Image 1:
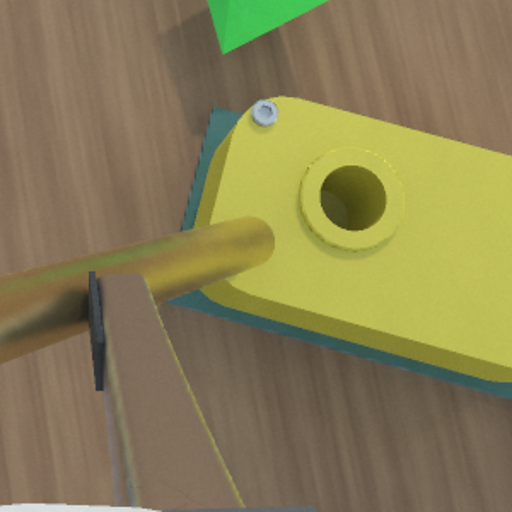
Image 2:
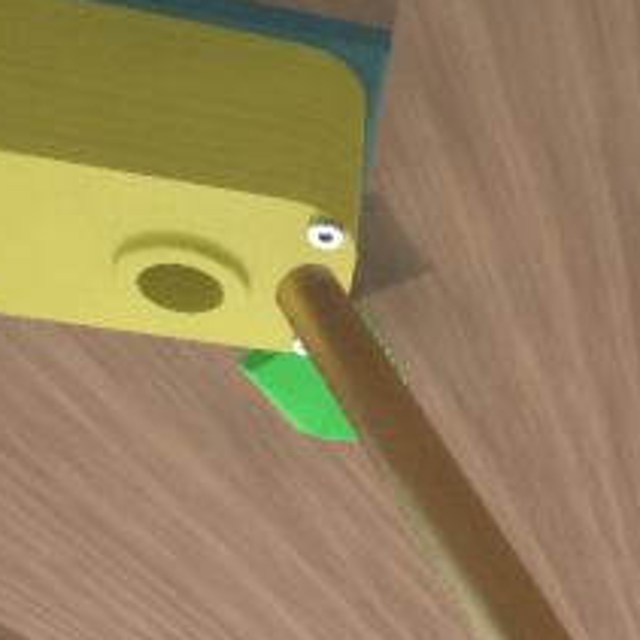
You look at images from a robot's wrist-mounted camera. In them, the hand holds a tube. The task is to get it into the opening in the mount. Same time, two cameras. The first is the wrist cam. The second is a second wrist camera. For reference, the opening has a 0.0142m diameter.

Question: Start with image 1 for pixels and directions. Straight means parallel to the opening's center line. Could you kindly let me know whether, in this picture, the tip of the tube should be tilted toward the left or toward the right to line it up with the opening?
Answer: The tip should be tilted toward the left.

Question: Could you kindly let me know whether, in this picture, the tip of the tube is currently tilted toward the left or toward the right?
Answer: The tip is tilted toward the right.

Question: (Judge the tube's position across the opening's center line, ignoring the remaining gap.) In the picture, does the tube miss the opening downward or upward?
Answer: It misses downward in the picture.

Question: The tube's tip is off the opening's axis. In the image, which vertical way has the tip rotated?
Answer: Up

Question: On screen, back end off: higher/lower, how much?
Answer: Lower, 12°
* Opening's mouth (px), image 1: [353, 197]
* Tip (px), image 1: [249, 241]
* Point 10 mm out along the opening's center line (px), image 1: [366, 189]
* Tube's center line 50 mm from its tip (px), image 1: [160, 269]
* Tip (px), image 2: [306, 291]
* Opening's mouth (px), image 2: [181, 289]
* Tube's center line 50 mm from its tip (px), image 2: [437, 500]
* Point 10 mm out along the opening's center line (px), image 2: [174, 339]
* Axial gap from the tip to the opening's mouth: 8 mm
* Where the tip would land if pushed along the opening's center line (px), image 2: [310, 250]
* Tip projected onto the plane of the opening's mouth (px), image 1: [242, 246]
